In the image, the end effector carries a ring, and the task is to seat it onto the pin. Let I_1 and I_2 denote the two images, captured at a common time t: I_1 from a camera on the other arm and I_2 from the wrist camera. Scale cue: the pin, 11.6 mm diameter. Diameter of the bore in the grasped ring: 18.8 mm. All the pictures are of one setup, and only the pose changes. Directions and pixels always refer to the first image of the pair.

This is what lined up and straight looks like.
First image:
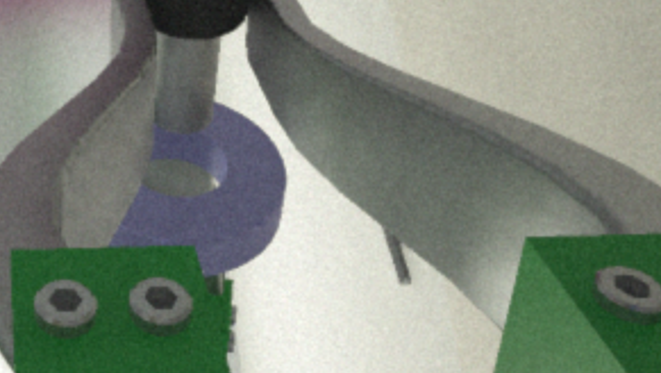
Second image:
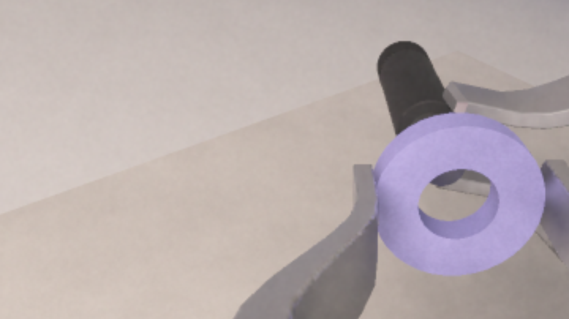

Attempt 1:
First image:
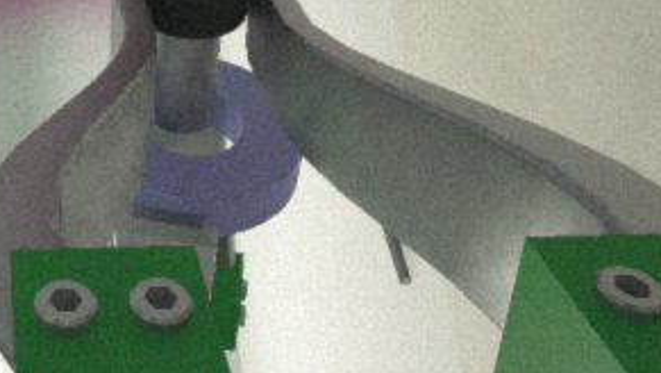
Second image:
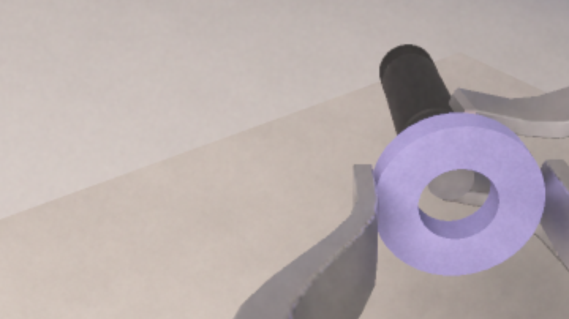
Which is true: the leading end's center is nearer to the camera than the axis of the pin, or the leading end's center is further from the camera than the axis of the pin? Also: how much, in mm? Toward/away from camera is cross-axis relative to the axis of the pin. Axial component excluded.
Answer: Nearer, 0.3 mm
